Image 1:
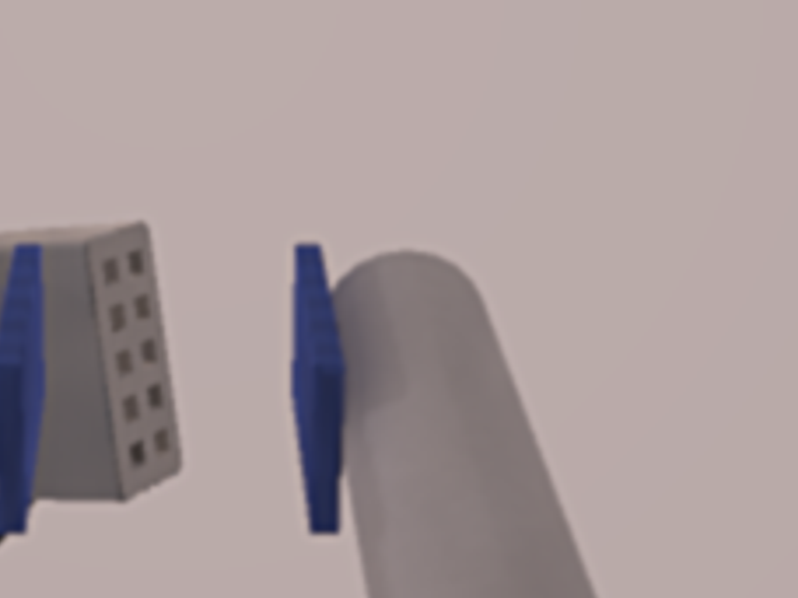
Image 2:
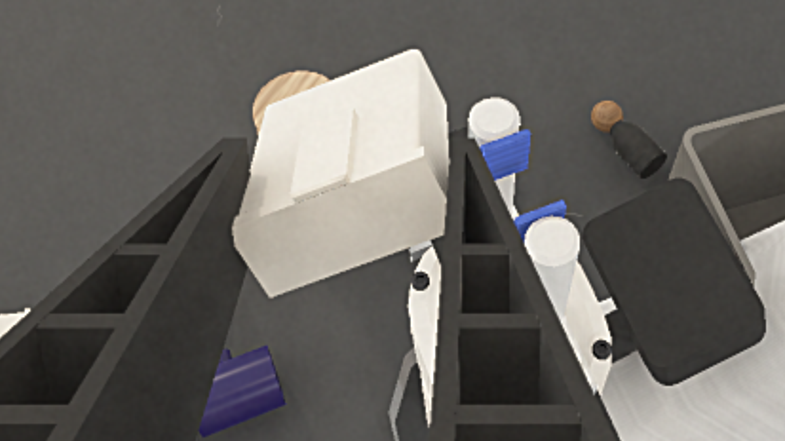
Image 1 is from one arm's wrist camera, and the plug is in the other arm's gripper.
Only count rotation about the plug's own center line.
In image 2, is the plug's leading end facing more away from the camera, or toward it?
Away

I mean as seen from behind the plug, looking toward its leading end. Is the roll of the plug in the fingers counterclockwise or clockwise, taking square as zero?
Counterclockwise

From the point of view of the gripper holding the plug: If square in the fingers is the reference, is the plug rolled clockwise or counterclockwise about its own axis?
Counterclockwise
